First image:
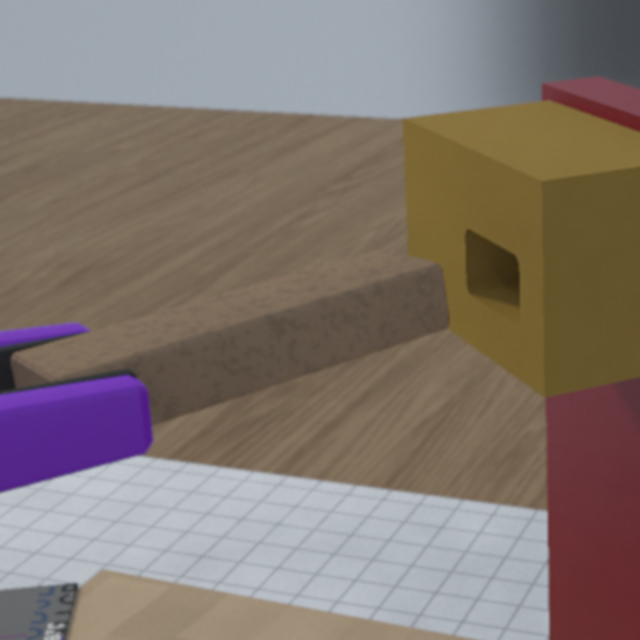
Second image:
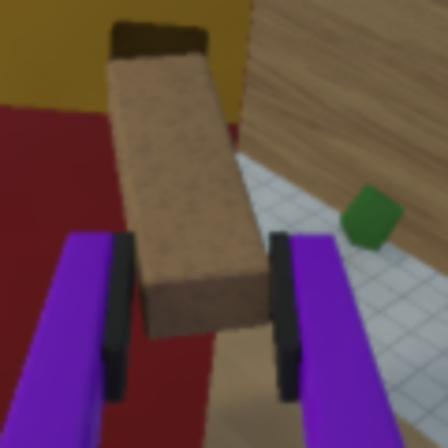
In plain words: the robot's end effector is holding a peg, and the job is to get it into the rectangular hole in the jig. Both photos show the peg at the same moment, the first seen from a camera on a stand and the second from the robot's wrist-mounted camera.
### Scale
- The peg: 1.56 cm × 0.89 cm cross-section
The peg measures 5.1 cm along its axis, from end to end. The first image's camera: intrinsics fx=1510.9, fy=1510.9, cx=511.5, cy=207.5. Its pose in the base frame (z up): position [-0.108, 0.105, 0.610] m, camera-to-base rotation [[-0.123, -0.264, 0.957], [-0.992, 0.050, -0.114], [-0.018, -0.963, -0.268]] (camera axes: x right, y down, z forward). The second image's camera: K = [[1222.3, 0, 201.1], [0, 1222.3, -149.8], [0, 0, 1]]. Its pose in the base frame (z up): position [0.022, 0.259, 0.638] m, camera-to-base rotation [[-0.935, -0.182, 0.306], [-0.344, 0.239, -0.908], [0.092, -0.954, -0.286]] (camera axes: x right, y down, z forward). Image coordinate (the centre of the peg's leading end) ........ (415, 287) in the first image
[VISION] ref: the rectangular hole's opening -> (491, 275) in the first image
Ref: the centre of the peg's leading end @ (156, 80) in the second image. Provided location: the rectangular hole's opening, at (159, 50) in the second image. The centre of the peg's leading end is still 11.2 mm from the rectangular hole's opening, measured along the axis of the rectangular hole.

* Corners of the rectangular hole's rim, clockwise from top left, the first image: (464, 226), (519, 256), (520, 327), (466, 292)
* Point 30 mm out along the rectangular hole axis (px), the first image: (279, 313)
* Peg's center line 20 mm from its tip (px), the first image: (281, 328)
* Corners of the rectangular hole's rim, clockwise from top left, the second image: (111, 19), (210, 28), (205, 80), (107, 72)
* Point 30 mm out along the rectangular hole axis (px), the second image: (151, 143)
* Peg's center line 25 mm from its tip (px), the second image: (178, 175)
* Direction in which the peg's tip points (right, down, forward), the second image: [-0.16, -0.35, 0.92]
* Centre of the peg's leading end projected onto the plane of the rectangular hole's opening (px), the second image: (159, 49)
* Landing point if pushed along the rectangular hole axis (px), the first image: (491, 273)

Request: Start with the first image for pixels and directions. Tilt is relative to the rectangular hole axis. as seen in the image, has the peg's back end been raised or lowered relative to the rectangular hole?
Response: it's been lowered.

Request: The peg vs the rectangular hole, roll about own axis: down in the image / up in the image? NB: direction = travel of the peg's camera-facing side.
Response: Up

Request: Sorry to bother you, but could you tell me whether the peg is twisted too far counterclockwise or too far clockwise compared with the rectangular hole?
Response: Counterclockwise

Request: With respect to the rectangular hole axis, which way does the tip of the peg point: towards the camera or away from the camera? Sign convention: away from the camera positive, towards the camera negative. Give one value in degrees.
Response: 8

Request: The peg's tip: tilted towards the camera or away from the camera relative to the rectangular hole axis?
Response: Away
